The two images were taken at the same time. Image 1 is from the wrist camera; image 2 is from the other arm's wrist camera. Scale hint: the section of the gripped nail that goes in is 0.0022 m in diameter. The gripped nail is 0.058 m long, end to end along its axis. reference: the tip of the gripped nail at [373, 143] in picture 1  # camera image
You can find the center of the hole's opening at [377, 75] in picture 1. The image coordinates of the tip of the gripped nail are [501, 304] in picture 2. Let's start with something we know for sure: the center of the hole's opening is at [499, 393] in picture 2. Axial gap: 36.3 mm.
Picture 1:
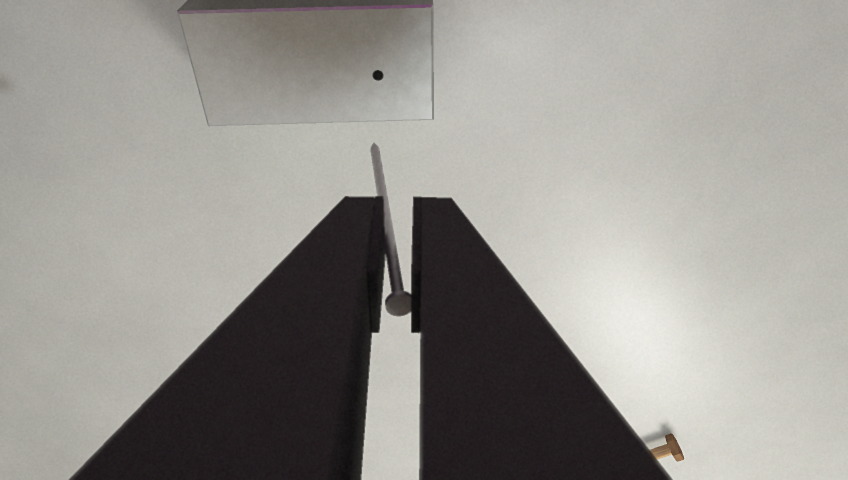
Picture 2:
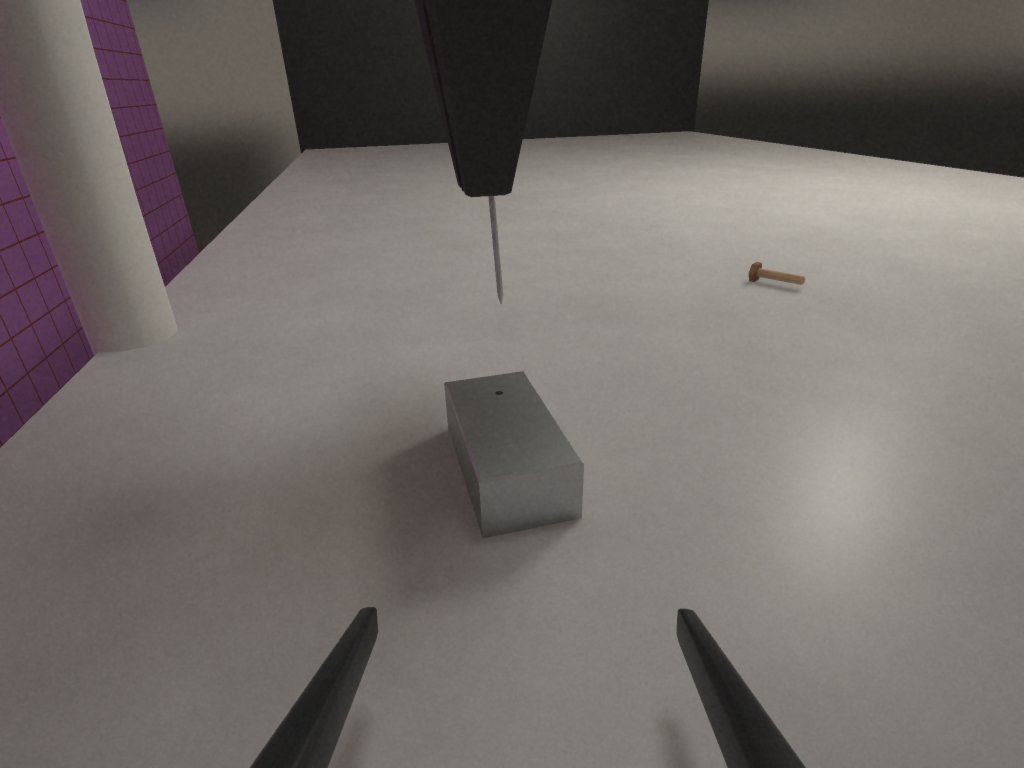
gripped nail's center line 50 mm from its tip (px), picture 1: [394, 273]
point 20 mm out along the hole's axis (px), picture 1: [375, 105]
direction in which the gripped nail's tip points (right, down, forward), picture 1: [-0.14, -0.59, 0.80]
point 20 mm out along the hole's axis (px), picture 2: [497, 346]
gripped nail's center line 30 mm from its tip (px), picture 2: [493, 218]
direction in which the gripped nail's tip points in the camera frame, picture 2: [0.08, 0.92, 0.37]
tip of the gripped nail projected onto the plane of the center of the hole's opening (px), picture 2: [504, 392]
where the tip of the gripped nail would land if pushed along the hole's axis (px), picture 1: [378, 82]
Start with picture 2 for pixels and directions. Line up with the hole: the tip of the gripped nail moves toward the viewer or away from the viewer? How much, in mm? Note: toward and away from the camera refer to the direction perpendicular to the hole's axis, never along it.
toward, 0.5 mm
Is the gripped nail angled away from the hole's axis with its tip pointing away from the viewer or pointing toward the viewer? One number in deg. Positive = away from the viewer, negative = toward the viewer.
-6
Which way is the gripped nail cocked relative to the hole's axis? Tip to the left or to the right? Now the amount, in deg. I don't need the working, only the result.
right, 3°
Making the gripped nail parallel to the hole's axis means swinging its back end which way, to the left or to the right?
right
